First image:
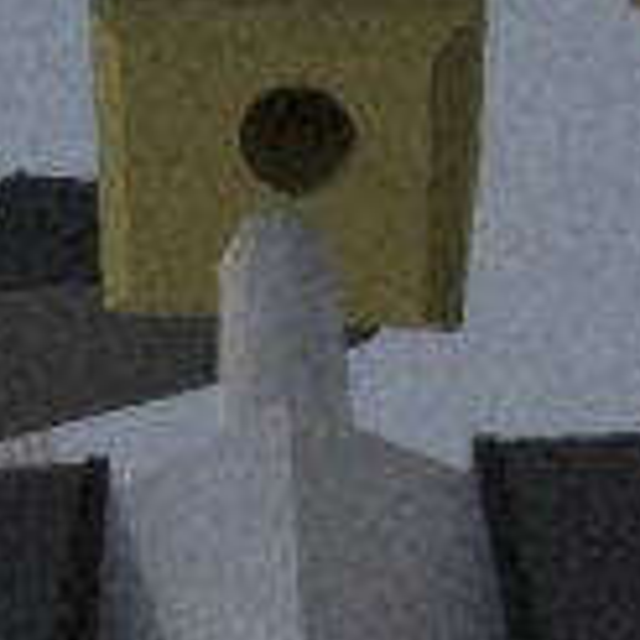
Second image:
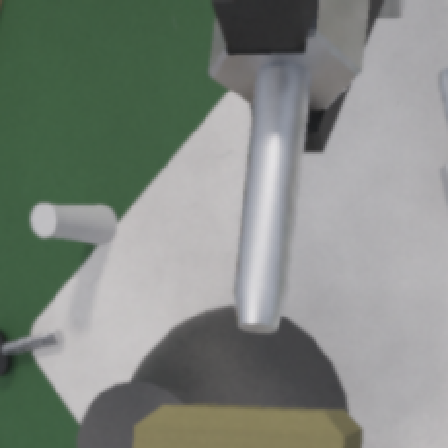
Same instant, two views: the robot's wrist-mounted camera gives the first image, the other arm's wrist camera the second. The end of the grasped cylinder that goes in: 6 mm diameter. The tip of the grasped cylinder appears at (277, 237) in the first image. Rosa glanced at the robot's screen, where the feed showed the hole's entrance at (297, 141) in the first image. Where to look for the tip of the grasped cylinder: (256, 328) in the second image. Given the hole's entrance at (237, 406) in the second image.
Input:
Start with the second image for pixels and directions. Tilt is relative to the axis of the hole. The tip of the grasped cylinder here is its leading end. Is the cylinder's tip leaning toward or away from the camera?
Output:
It's leaning toward the camera.
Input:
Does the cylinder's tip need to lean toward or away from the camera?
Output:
It needs to lean away from the camera.
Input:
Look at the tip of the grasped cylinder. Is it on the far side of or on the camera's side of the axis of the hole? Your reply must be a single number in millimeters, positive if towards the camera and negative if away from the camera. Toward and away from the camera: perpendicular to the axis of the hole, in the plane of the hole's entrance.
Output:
0
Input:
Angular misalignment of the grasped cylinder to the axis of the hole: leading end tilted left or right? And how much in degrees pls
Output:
4° left
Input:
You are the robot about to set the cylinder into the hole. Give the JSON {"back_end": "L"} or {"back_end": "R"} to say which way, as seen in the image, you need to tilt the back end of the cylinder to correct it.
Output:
{"back_end": "L"}
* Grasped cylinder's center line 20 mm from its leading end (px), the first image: (289, 454)
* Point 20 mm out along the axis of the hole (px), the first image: (245, 315)
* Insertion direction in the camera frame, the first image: [0.16, -0.45, 0.88]
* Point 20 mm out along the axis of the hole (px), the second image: (245, 218)
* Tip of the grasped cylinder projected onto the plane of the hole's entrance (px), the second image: (253, 407)
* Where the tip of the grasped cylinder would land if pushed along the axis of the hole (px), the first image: (297, 169)
